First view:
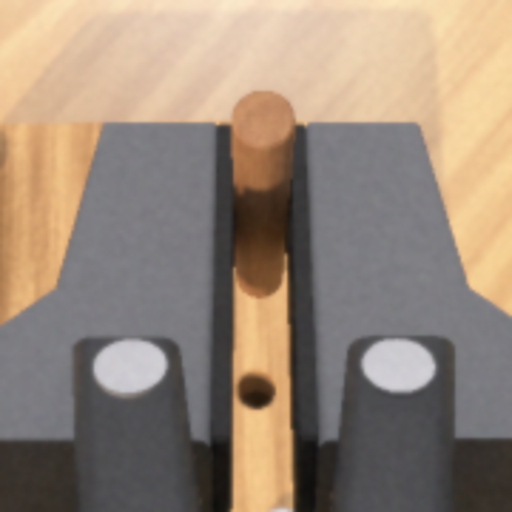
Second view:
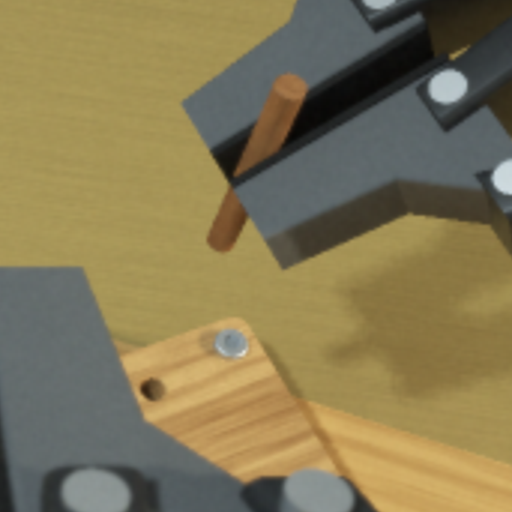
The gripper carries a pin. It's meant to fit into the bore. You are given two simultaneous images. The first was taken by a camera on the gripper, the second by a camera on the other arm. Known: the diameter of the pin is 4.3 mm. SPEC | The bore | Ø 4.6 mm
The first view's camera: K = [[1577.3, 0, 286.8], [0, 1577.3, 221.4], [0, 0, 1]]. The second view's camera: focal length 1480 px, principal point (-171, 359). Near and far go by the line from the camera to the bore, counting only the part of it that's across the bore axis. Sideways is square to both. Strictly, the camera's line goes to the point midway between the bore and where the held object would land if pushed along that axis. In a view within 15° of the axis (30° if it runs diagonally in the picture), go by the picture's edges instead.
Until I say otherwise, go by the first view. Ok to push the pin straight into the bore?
Yes. It's lined up and straight, so slide it straight in.
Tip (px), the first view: (259, 275)
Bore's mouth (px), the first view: (256, 389)
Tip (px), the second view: (220, 241)
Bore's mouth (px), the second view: (152, 388)
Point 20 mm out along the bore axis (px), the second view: (178, 333)
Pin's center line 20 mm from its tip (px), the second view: (256, 162)
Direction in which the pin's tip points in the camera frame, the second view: [-0.02, 0.48, 0.88]
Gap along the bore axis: 48 mm
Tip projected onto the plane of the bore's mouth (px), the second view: (153, 388)
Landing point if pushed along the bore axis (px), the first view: (255, 389)
